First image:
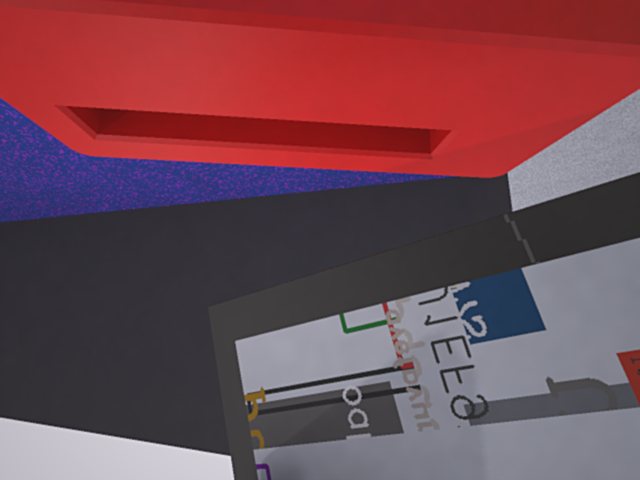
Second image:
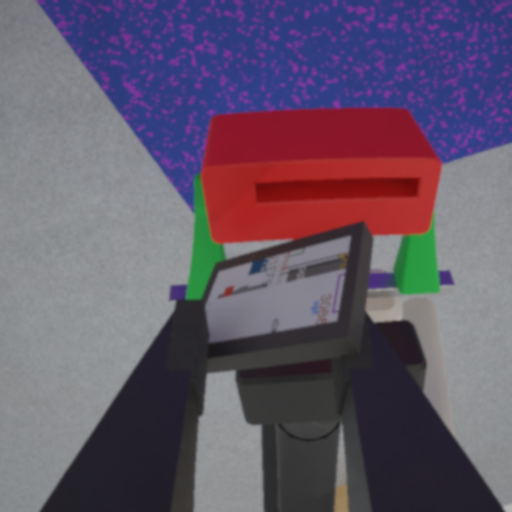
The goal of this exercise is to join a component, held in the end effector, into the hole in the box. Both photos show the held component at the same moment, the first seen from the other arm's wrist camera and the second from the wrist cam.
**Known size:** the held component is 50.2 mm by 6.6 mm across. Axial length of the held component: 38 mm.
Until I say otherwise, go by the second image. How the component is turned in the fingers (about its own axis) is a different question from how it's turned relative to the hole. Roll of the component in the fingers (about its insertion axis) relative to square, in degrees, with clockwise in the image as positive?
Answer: -31°
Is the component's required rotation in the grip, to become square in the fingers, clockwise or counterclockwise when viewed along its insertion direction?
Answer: Clockwise
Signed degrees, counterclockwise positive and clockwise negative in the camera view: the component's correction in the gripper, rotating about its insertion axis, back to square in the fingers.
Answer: -31°
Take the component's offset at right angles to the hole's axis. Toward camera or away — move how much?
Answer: 6 mm toward the camera.
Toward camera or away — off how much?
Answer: 6 mm away from the camera.
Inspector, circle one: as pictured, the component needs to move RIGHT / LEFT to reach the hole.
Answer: Right
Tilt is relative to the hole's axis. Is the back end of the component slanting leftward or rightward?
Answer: It slants leftward.
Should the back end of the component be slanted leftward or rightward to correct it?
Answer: It should be slanted rightward.
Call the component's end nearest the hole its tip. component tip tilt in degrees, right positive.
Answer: 15
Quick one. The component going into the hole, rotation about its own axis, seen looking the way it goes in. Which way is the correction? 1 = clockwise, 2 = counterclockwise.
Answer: 1
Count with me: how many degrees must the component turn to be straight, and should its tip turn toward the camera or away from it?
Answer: 2 degrees, away from the camera.
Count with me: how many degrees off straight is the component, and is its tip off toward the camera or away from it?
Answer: 2 degrees, toward the camera.
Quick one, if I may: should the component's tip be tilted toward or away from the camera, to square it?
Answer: Away
